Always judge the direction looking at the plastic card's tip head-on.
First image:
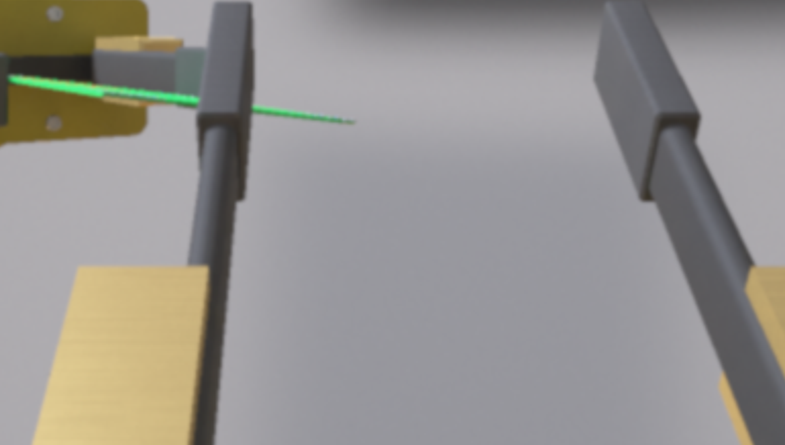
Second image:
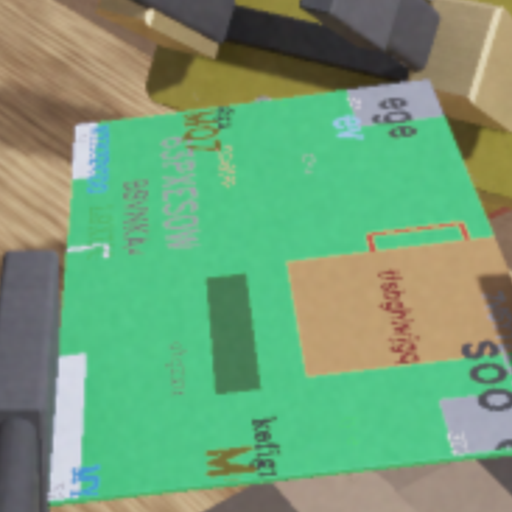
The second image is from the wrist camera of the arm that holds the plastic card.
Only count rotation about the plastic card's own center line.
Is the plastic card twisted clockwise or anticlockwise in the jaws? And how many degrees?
clockwise, 8.3°
